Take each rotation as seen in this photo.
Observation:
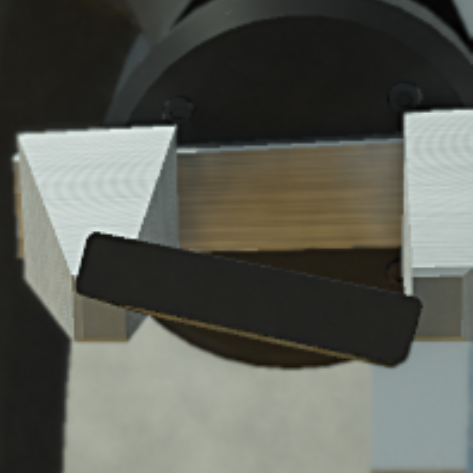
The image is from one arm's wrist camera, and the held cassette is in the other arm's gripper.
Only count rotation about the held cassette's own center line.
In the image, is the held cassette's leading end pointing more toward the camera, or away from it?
toward

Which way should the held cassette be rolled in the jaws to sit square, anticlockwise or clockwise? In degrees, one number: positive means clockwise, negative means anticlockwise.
-14
